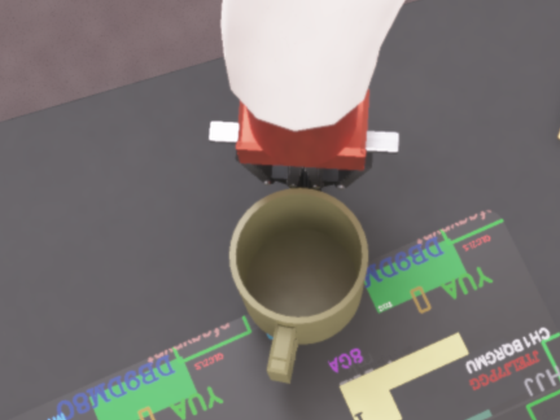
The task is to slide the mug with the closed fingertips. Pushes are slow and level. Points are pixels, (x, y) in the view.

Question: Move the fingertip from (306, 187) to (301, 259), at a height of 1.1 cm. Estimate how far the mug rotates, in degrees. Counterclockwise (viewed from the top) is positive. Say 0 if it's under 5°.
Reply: 0
